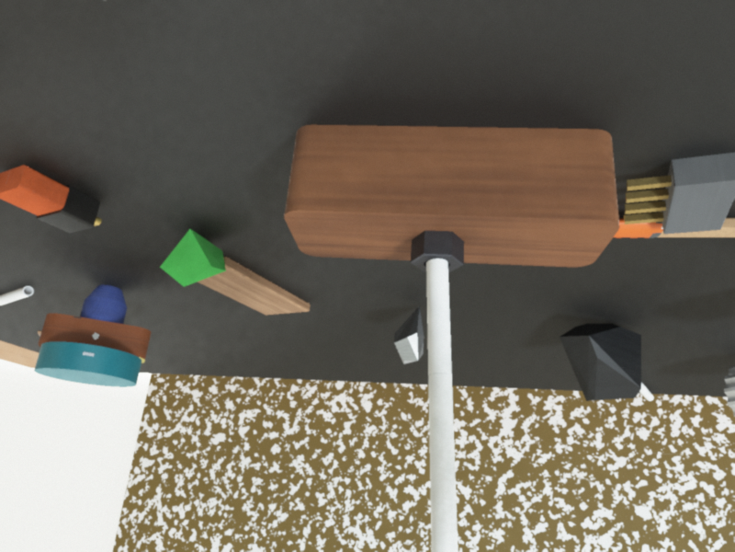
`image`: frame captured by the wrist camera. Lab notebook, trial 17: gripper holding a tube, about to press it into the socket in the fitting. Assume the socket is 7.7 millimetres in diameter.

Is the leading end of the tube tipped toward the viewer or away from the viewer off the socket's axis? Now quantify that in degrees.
3° away

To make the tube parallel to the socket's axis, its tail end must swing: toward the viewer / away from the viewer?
Away
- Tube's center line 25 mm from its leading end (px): (439, 347)
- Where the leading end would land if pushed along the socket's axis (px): (437, 262)
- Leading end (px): (437, 263)
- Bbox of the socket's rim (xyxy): [423, 259, 450, 269]
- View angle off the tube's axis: 65°
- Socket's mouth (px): (436, 264)

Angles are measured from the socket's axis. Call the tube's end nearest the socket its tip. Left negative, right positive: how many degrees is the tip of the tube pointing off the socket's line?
-3°

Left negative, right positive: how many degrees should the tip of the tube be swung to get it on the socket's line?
3°
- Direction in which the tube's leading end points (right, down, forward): [0.03, -0.91, 0.41]
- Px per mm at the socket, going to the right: 3.5
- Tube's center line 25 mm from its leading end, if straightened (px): (433, 348)

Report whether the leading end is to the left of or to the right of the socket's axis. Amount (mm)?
0.1 mm right

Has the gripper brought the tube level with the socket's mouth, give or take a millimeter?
Yes
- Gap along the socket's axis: 0.4 mm
